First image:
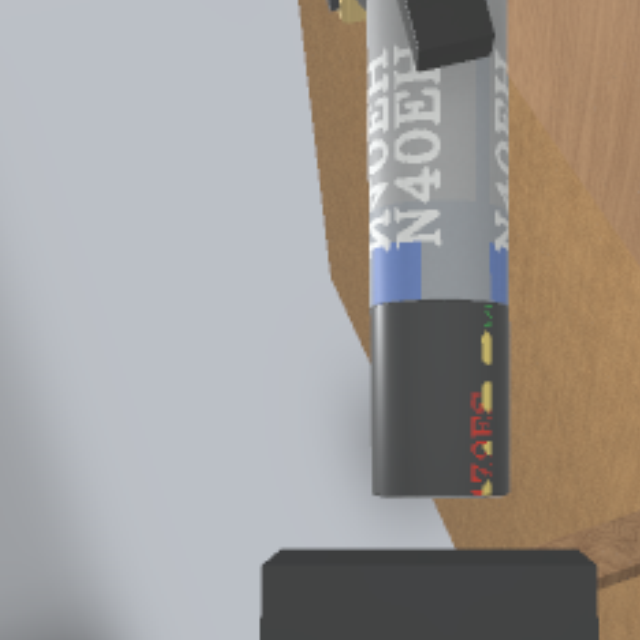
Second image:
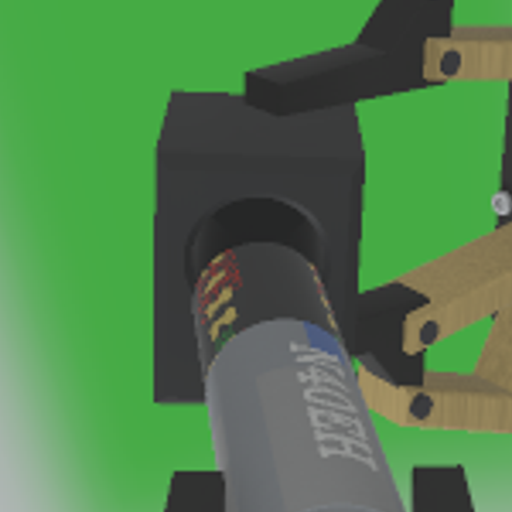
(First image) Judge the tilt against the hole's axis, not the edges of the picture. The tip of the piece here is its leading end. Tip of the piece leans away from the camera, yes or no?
Yes

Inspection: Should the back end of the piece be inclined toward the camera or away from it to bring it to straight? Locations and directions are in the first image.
The back end should be inclined 7° away from the camera.

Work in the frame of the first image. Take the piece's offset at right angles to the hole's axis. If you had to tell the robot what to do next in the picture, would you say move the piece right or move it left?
I'd say move it right.

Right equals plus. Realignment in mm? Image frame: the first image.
3 mm
